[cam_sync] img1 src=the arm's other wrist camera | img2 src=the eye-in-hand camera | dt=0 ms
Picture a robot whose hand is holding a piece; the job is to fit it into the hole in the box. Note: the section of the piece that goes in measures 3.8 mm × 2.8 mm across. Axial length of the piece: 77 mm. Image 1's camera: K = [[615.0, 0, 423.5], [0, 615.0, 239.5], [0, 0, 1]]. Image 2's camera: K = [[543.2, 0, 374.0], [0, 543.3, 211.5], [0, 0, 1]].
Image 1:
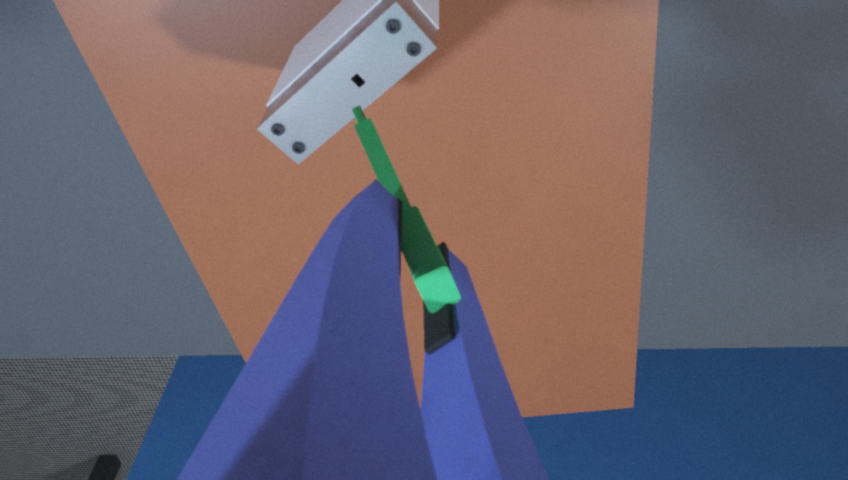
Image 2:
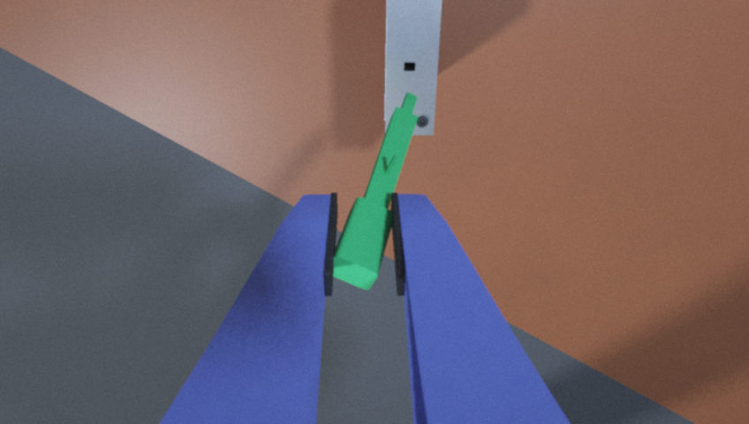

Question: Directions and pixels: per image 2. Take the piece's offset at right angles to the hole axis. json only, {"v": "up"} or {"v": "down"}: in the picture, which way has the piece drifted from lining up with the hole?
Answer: {"v": "down"}

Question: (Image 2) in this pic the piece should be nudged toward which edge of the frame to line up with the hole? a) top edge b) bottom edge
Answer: a

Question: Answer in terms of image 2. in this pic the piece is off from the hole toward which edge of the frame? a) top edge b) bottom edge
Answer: b

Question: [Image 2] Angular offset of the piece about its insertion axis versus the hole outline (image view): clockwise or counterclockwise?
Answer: clockwise

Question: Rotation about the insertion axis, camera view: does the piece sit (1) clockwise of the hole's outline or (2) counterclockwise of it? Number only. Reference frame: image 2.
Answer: 1

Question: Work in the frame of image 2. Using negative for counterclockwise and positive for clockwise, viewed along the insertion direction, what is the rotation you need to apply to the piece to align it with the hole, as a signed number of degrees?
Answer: -22°

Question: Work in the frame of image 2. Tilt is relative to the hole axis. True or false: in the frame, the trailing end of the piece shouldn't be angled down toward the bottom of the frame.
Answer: True

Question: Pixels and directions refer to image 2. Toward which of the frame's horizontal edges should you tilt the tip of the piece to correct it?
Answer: Toward the bottom edge

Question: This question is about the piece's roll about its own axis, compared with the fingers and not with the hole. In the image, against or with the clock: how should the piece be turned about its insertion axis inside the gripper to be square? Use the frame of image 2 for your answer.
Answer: against the clock

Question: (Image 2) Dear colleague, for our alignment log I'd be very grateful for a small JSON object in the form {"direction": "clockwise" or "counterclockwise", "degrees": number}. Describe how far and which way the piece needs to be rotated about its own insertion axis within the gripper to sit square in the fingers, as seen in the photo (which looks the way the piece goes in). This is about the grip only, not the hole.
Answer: {"direction": "counterclockwise", "degrees": 21}

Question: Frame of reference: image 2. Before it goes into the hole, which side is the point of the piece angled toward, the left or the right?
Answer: It's angled toward the right.

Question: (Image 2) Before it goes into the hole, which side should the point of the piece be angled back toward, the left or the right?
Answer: It should be angled back toward the left.

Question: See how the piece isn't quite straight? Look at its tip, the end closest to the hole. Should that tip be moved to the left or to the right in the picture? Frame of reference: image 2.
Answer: Left
